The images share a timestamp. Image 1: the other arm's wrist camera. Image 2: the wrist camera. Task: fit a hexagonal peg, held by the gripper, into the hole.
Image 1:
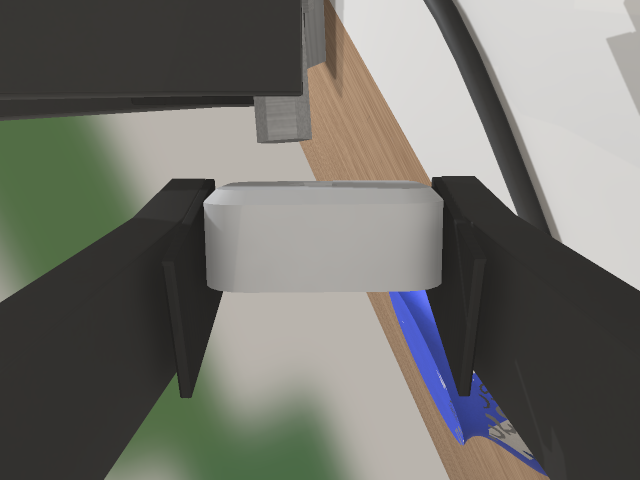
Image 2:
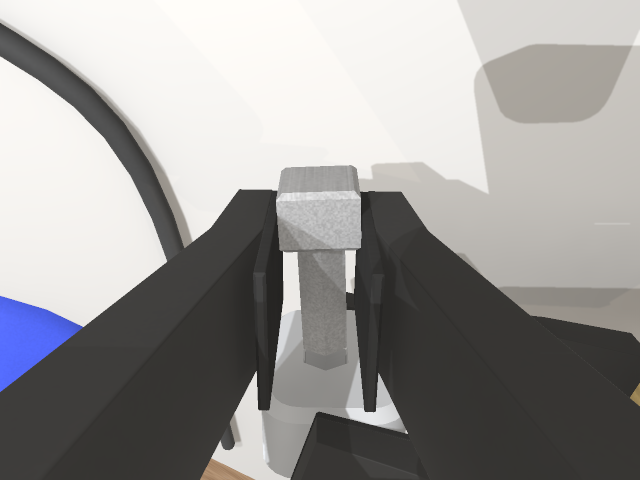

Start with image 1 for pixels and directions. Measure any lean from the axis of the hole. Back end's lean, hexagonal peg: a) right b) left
b
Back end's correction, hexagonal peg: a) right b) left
a
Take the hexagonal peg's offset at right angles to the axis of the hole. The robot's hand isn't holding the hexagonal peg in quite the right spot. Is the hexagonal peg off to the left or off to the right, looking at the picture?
It's off to the left.
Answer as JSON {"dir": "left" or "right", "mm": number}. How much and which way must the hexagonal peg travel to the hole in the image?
{"dir": "right", "mm": 5.9}
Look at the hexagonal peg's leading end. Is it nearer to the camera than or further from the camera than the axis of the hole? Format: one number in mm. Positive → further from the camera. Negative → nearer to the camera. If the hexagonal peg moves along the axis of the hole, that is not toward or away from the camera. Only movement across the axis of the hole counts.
0.5
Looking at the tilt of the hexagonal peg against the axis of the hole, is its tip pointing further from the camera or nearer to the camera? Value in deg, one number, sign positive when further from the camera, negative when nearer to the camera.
-3.1
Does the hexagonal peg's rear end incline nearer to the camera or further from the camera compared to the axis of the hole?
Further
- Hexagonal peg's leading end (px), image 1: (284, 141)
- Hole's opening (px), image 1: (318, 184)
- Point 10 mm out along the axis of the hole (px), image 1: (317, 127)
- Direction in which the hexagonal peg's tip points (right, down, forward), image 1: [0.07, 0.99, 0.10]
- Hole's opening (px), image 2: (325, 354)
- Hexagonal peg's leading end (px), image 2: (325, 340)
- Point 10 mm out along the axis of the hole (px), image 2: (326, 314)
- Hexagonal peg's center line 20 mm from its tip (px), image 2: (321, 252)
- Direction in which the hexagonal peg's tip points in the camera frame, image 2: [0.04, 0.88, 0.46]
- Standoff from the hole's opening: 7.7 mm
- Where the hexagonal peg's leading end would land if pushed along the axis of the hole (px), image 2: (324, 371)
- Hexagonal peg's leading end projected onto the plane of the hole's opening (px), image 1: (285, 184)
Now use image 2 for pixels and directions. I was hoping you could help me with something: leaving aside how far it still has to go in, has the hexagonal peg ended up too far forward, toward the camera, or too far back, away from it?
forward
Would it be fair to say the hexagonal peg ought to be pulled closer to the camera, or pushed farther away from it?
pushed
